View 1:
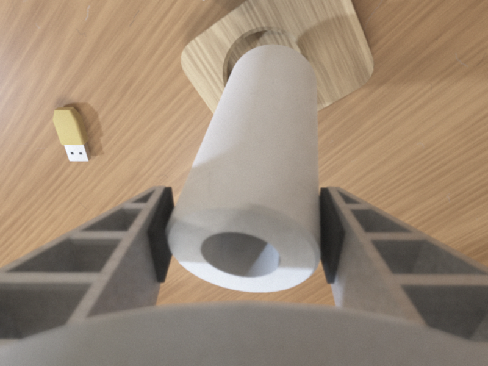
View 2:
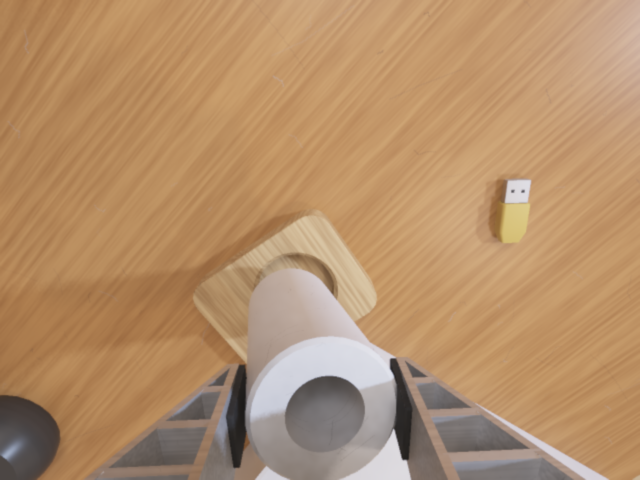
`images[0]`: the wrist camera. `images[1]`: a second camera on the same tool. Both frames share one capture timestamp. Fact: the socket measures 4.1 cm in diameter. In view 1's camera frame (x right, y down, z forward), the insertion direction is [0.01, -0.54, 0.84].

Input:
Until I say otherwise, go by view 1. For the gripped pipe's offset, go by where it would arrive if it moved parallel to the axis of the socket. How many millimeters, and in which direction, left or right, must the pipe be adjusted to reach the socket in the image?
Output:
2 mm, left
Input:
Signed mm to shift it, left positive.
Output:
2 mm
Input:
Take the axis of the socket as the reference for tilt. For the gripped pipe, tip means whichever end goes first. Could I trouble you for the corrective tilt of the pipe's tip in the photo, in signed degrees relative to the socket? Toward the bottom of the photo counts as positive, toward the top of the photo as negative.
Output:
+12°
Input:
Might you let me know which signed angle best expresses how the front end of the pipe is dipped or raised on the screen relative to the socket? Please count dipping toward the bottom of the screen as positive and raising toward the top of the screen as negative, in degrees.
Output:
-12°
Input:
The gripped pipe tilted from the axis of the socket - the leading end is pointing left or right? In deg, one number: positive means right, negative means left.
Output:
9
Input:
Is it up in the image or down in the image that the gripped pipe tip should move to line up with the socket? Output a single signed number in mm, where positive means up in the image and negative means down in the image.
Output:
1
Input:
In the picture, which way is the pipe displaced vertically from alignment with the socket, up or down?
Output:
Down
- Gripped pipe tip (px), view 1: (272, 89)
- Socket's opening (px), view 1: (266, 75)
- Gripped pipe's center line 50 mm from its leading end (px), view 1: (258, 158)
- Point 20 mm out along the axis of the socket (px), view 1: (268, 85)
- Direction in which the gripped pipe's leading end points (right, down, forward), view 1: [0.16, -0.69, 0.70]
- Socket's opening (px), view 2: (296, 291)
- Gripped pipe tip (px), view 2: (290, 309)
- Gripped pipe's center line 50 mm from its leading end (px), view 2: (304, 351)
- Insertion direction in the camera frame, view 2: [-0.03, -0.33, 0.94]
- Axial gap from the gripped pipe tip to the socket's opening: 21 mm
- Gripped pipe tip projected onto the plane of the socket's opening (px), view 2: (292, 289)
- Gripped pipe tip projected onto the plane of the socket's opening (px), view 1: (269, 77)
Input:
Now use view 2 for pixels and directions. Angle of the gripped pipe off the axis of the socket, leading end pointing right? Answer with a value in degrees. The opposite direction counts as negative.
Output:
-7
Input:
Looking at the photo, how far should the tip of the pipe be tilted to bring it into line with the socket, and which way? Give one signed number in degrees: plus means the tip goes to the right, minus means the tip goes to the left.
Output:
7°
